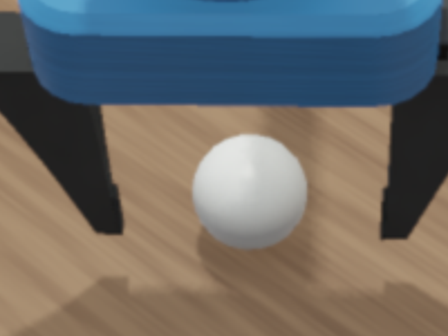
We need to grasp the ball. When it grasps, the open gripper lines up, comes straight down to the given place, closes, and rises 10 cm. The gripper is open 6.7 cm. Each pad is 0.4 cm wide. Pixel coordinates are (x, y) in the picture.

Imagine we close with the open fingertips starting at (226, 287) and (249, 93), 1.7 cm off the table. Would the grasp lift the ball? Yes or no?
Yes
